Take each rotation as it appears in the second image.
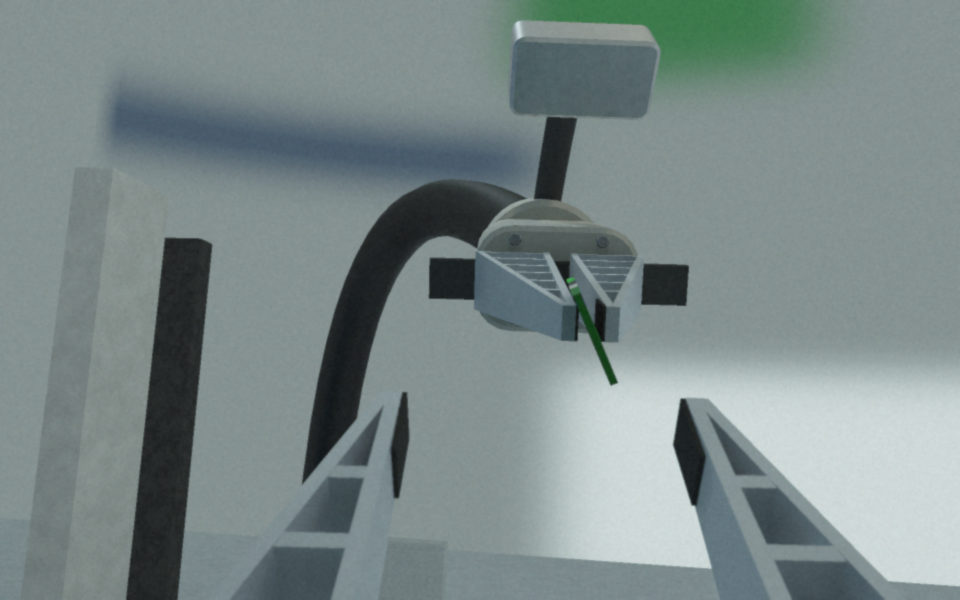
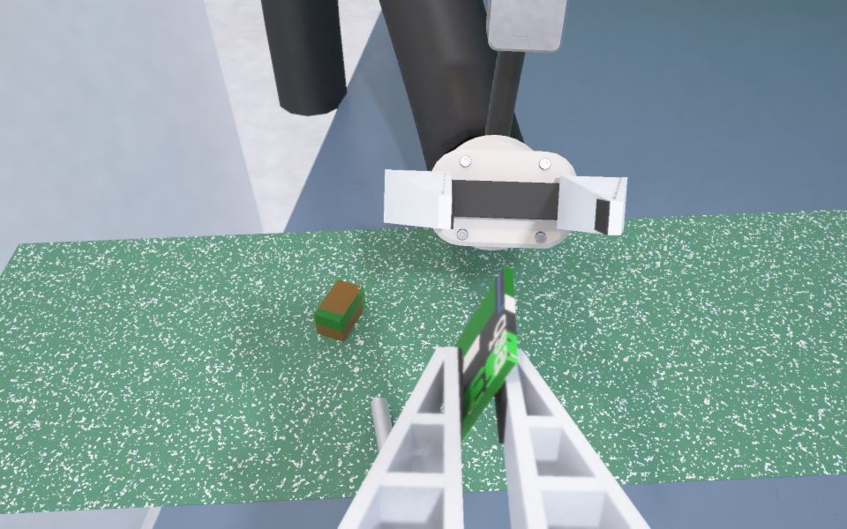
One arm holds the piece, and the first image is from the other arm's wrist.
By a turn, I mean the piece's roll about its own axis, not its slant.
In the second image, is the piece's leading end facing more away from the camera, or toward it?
away
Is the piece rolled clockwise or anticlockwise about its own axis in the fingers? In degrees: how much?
clockwise, 25°
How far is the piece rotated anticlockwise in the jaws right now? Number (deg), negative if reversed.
-25
